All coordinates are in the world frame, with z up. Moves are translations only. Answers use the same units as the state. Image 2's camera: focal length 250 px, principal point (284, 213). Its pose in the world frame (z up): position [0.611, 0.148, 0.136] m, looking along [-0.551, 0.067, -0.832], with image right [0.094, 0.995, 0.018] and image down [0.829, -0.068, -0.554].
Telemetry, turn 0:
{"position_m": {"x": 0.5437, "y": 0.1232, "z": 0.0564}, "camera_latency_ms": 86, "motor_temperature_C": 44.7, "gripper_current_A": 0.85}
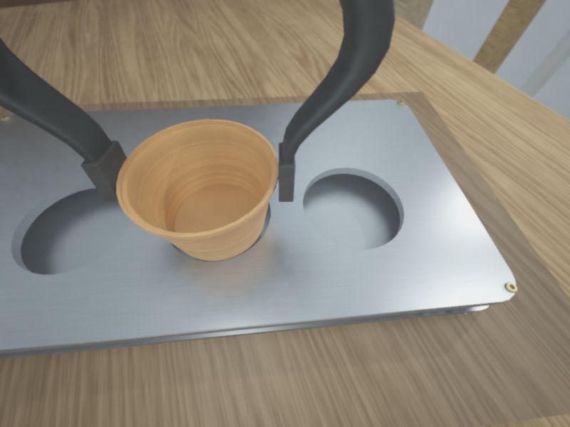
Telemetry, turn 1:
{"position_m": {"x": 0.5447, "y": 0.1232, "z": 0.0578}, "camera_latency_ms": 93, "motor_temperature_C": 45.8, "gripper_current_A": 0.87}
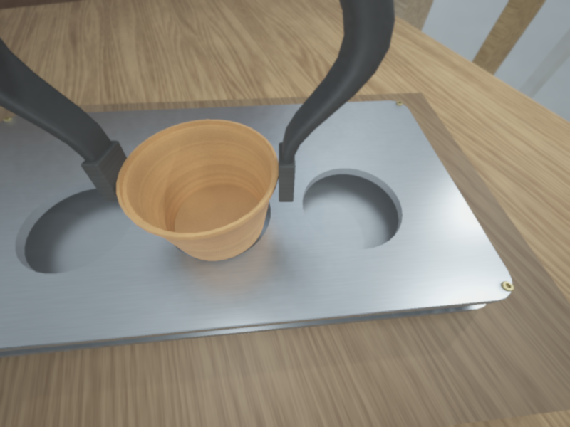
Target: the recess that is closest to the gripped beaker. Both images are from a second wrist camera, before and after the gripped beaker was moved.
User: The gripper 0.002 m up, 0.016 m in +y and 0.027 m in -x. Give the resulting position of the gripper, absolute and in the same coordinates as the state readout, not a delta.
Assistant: {"x": 0.5177, "y": 0.1392, "z": 0.0598}

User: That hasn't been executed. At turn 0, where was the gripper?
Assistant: {"x": 0.5437, "y": 0.1232, "z": 0.0564}
